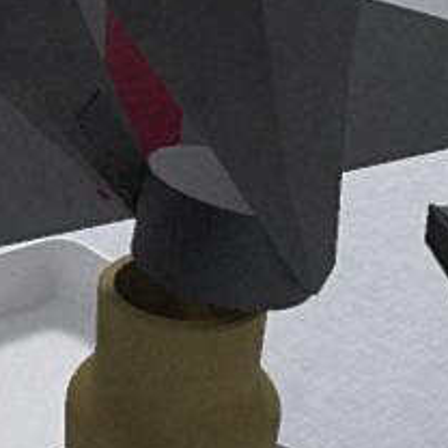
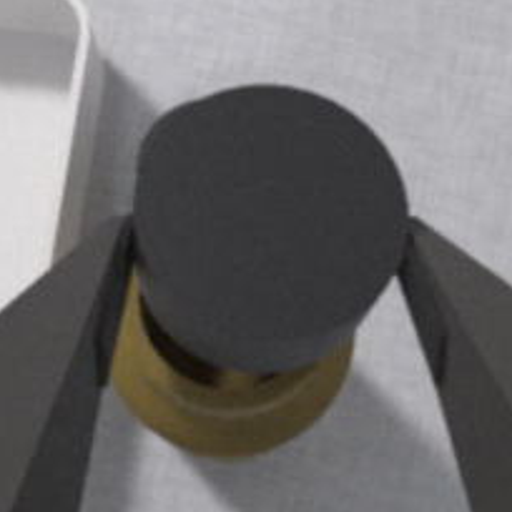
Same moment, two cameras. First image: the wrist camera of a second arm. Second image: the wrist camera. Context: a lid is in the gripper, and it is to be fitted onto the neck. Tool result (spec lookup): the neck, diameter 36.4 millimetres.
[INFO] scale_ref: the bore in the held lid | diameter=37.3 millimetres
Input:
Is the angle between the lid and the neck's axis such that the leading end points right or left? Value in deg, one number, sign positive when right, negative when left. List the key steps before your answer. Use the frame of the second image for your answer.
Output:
Leading end at [258, 251]
10 mm back along its center line: [265, 229]
If it were straight, that would be at [260, 237]
The difference has a component of 4.8 px right
At about 6.56 px/mm, that's 4.8 / 6.56 = 0.7 mm
Its top leans asin(0.7 / 10) = 4° that way, so its leading end points left
Answer: -4
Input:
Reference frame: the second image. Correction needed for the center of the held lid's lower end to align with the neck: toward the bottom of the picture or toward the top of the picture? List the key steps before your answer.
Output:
Leading end at [258, 251], neck at [229, 296]
Gap along the axis ≈ 3.9 mm
Pushed straight on, it lands at [257, 256]
Its miss has a component of 40.4 px toward the top of the picture
Scale that way ≈ 5.99 px/mm
Offset = 40.4 / 5.99 = 6.7 mm
Answer: down
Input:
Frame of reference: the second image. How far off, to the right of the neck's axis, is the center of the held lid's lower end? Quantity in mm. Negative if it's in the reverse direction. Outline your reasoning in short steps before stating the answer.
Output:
Leading end at [258, 251], neck at [229, 296]
Gap along the axis ≈ 3.9 mm
Pushed straight on, it lands at [257, 256]
Its miss has a component of 28.0 px right
Scale that way ≈ 6.08 px/mm
Offset = 28.0 / 6.08 = 4.6 mm
Answer: 4.6
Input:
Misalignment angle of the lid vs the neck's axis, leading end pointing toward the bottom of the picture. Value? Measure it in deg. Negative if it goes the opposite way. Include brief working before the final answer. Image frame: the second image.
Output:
Leading end at [258, 251]
10 mm back along its center line: [265, 229]
If it were straight, that would be at [260, 237]
The difference has a component of 8.2 px toward the top of the picture
At about 6.39 px/mm, that's 8.2 / 6.39 = 1.3 mm
Its top leans asin(1.3 / 10) = 7° that way, so its leading end points toward the bottom of the picture
Answer: 7
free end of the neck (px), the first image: [184, 284]
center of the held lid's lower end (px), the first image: [222, 265]
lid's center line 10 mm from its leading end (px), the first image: [233, 222]
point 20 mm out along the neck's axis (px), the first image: [191, 197]
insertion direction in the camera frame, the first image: [-0.08, 0.93, 0.36]
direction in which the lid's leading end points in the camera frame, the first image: [-0.21, 0.93, 0.31]
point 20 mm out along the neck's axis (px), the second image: [230, 272]
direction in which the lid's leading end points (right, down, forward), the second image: [-0.10, 0.41, 0.91]
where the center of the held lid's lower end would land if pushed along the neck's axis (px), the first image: [220, 281]
